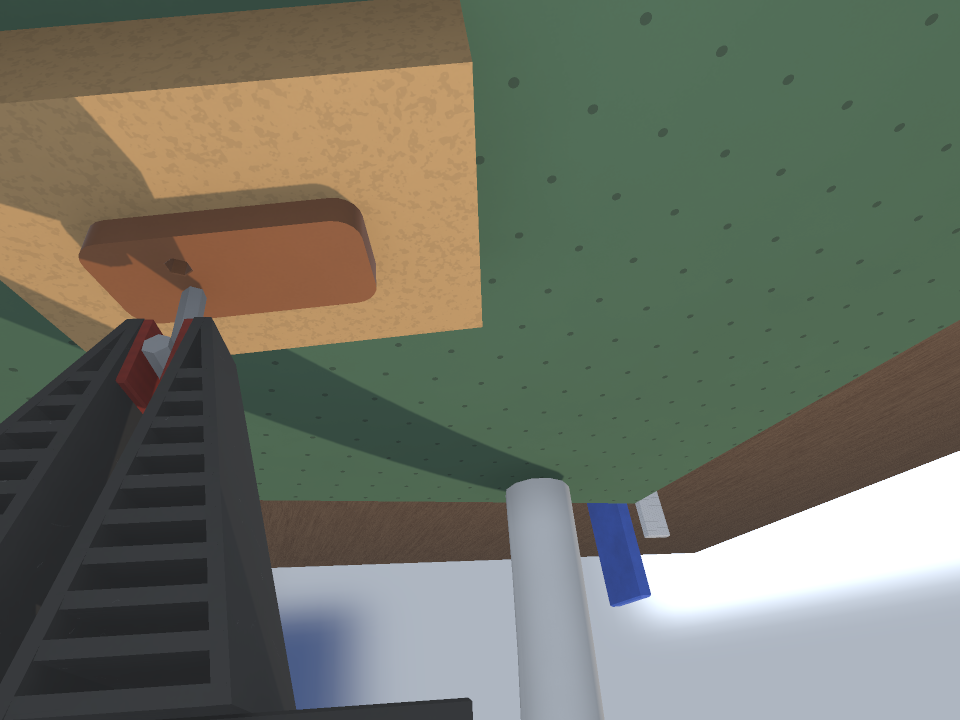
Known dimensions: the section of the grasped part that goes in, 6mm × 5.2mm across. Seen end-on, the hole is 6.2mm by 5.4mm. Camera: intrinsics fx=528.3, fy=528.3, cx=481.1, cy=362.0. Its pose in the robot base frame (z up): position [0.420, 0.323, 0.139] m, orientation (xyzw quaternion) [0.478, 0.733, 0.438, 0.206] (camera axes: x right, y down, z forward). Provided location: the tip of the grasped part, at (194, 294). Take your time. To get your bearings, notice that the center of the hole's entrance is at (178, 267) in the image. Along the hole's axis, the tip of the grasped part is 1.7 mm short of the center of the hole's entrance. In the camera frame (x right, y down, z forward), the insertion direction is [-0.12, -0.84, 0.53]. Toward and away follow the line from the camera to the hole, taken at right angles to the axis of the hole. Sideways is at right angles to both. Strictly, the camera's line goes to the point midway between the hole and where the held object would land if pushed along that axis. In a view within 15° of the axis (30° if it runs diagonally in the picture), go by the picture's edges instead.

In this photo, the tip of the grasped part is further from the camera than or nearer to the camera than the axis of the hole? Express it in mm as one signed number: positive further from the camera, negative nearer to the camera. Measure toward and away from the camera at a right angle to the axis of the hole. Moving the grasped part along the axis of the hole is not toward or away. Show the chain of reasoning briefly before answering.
Tip at (194, 294), hole at (178, 267)
Gap along the axis ≈ 1.7 mm
Pushed straight in, it lands at (195, 289)
Its miss has a component of 17.0 px further from the camera
Scale that way ≈ 2.42 px/mm
Offset = 17.0 / 2.42 = 7.0 mm
Final answer: 7.0
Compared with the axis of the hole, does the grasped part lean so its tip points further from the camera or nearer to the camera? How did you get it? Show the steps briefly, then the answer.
Tip at (194, 294)
10 mm back along its center line: (189, 318)
If it were straight, that would be at (187, 324)
The difference has a component of 5.3 px nearer to the camera
At about 2.27 px/mm, that's 5.3 / 2.27 = 2.3 mm
Its tail end leans asin(2.3 / 10) = 13° that way, so its tip points further from the camera
Final answer: Further
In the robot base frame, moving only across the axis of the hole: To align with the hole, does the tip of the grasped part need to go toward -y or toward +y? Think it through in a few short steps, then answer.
Move to the right ≈ -5.0 mm, along [0.08, 1.00, 0.00]
Move further from the camera ≈ -7.0 mm, along [1.00, -0.08, 0.00]
y: -5.0 × 1.0 + -7.0 × -0.08 = -4.4 mm
Final answer: -y
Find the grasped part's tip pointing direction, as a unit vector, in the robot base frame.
[0.23, -0.02, -0.97]
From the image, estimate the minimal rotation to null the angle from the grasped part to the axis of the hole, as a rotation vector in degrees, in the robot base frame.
[1, 13, 0]
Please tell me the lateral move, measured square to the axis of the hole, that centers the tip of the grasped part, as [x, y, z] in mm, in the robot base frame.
[-7.4, -4.4, 0.0]
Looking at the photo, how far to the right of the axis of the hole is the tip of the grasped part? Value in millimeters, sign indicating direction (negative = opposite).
5.0
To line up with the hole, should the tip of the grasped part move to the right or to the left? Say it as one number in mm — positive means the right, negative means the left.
-5.0
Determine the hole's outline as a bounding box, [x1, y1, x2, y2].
[165, 259, 191, 275]
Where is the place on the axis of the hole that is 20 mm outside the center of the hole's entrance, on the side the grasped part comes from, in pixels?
(162, 330)
